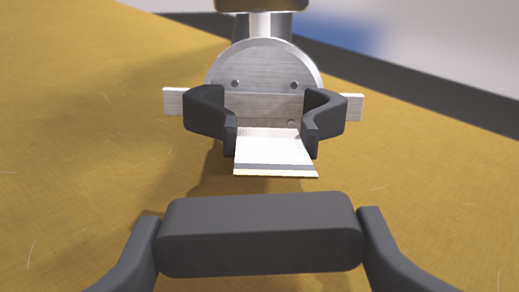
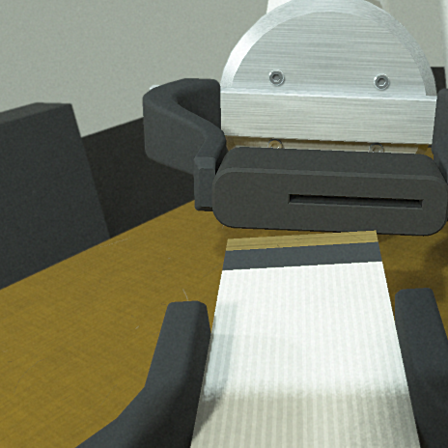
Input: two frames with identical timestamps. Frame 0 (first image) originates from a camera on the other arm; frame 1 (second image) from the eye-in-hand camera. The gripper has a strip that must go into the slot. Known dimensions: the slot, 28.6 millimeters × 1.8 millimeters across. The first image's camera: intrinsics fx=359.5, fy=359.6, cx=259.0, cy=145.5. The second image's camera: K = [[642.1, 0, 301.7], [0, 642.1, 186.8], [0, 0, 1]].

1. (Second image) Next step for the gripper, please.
Swing the strip's tail end 7° closer to the camera, pivoting on its tip. Turn it 6° clockwise, as seen from its tail end. Shift the strip 11.1 mm right and 0.6 mm farther from the camera. Then slide it straight in.
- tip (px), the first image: (276,176)
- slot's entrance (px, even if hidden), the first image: (239,212)
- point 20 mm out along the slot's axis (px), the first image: (242,175)
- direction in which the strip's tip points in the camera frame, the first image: [0.03, 0.34, -0.94]
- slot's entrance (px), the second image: (355,201)
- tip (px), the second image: (301,237)
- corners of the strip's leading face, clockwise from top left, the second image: (228,239), (375,230), (375,235), (228,244)
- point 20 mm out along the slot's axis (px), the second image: (361,241)
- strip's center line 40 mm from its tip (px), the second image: (303,396)
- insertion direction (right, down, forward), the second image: [0.03, -0.35, 0.94]
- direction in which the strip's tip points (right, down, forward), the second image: [-0.01, -0.46, 0.89]
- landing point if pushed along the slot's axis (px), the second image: (304,200)
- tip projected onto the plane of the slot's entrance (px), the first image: (278,211)

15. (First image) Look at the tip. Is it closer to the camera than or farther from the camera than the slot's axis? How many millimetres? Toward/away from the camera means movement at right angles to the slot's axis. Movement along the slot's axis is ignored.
closer, 0.3 mm

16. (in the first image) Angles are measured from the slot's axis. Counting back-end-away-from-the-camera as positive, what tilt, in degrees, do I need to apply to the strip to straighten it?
-7 degrees

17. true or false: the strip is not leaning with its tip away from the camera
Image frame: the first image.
true

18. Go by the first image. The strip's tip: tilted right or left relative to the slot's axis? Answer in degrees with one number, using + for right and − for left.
+2
